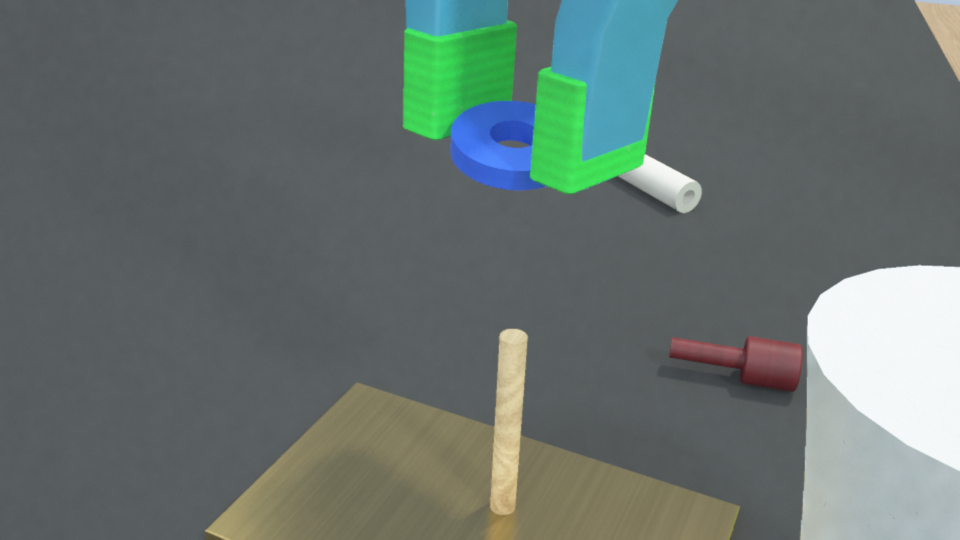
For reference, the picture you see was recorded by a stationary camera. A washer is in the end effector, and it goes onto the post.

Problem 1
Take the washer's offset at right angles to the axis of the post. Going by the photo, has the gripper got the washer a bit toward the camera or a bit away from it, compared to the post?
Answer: A bit away from the camera, 2.0 mm.
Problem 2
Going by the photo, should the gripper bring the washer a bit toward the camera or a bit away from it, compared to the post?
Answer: A bit toward the camera, 2.0 mm.
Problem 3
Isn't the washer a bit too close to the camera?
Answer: No
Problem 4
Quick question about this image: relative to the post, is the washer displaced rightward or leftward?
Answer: It's displaced leftward.
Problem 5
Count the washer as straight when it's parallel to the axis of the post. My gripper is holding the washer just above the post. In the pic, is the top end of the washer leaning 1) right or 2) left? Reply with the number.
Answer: 1
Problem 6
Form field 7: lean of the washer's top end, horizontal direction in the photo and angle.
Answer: Right, 2°
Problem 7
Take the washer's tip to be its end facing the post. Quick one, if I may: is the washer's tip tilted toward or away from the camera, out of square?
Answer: Away
